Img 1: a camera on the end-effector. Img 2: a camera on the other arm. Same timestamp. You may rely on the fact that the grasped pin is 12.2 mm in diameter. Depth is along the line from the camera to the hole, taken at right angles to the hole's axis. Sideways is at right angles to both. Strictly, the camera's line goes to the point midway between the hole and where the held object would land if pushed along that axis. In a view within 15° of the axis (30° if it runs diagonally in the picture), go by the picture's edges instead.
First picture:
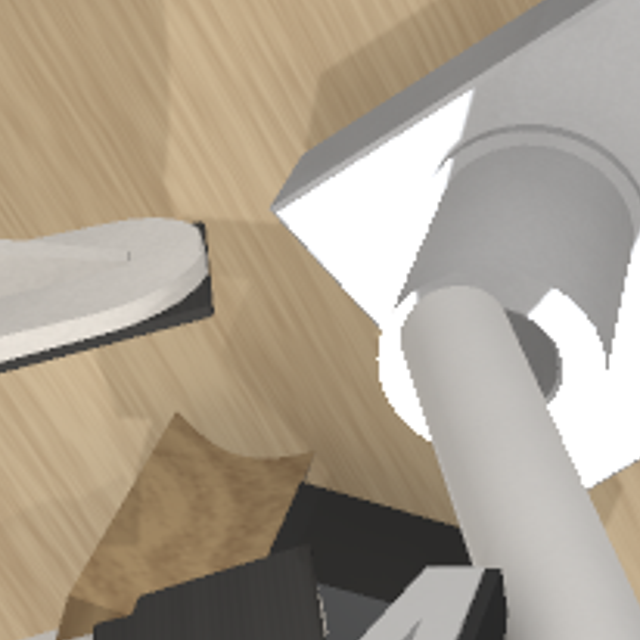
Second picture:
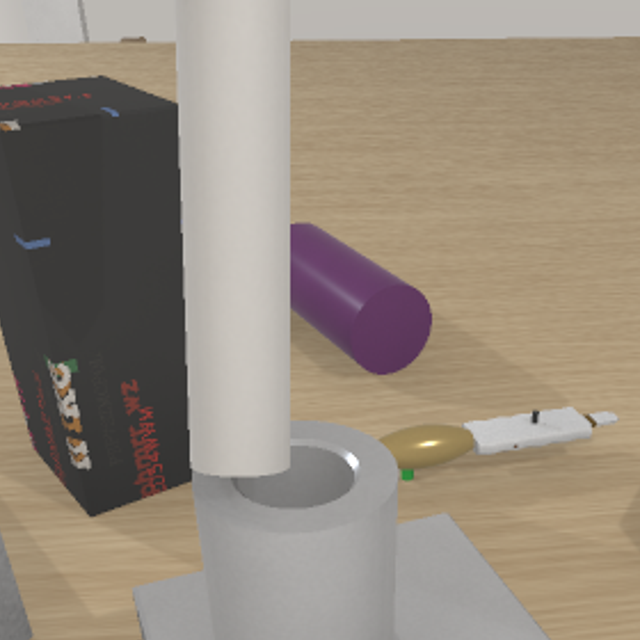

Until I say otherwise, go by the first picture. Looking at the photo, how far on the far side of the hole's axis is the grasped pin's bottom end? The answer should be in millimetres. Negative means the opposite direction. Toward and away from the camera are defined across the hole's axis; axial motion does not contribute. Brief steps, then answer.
The first picture: tip at [454, 333], hole at [493, 367]
The second picture: tip at [240, 465], hole at [295, 471]
Let g be the gap along the axis, d the offset away from the first picture's camera, and s the offset to the right in the first picture
s ≈ -5.3 mm
In the first picture it looks -2.6 mm out along the axis: 0.55 g + 0.84 d + 0.02 s = -2.6
In the second picture it looks 1.1 mm out along the axis: 0.84 g - 0.33 d + 0.43 s = 1.1
Solving: g = 2.3 mm, d = -4.5 mm
Answer: -4.5
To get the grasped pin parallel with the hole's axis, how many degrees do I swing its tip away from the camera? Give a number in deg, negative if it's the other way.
-10
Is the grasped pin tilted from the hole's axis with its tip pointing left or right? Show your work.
Tip at [454, 333]
50 mm back along its center line: [547, 569]
If it were straight, that would be at [352, 617]
The difference has a component of 170.5 px right
At about 11.2 px/mm, that's 170.5 / 11.2 = 15.2 mm
Its rear end leans asin(15.2 / 50) = 18° that way, so its tip points left
Answer: left
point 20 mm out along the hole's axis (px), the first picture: [462, 465]
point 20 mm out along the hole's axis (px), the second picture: [287, 323]
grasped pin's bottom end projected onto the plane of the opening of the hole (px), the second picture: [242, 480]
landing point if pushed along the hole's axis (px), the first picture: [458, 324]
